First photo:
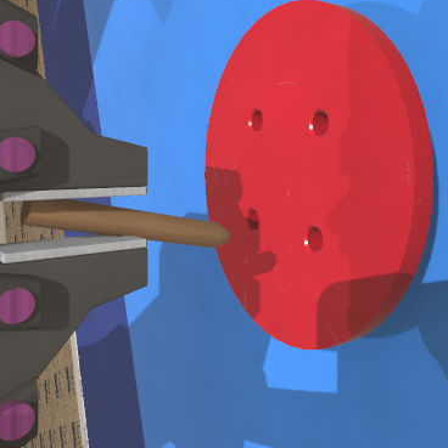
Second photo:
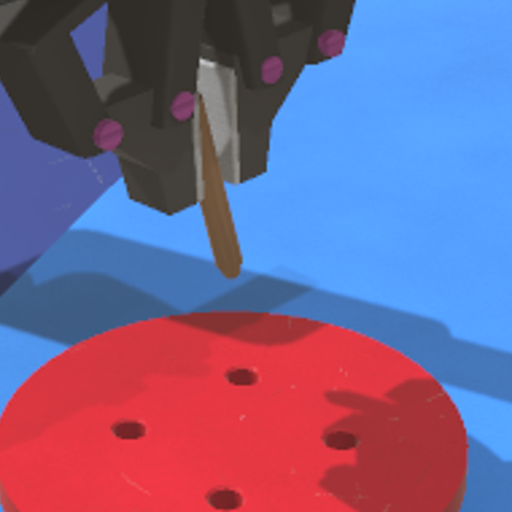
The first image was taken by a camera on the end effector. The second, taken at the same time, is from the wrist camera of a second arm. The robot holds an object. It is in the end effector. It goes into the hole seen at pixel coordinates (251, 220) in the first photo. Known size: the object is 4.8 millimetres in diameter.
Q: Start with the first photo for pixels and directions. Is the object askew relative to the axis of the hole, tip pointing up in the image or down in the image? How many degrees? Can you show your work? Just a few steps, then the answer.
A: Tip at (225, 236)
30 mm back along its center line: (62, 213)
If it were straight, that would be at (53, 254)
The difference has a component of 40.0 px up in the image
At about 6.55 px/mm, that's 40.0 / 6.55 = 6.1 mm
Its tail end leans asin(6.1 / 30) = 12° that way, so its tip points down in the image
Answer: down, 12°
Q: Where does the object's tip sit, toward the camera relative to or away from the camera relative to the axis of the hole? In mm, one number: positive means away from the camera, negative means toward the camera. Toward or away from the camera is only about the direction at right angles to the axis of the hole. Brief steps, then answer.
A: The first photo: tip at (225, 236), hole at (251, 220)
The second photo: tip at (232, 274), hole at (341, 438)
Let g be the gap along the axis, d the offset away from the first photo's camera, and s the offset downward in the first photo
s ≈ 3.0 mm
In the first photo it looks 5.1 mm out along the axis: 0.85 g + 0.52 d - 0.01 s = 5.1
In the second photo it looks -18.8 mm across the axis (right is positive): 0.84 d + 0.55 s = -18.8
Solving: g = 20.9 mm, d = -24.3 mm
Answer: -24.3
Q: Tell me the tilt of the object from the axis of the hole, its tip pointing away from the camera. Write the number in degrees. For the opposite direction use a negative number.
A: +6
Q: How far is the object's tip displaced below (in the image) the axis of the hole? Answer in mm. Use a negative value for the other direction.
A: +3.0
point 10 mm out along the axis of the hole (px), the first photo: (215, 223)
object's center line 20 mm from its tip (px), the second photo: (207, 176)
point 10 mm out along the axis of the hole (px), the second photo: (342, 386)
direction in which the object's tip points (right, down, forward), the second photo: [0.21, 0.87, 0.45]
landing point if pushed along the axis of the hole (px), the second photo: (232, 381)
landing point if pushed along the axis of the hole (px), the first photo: (312, 227)
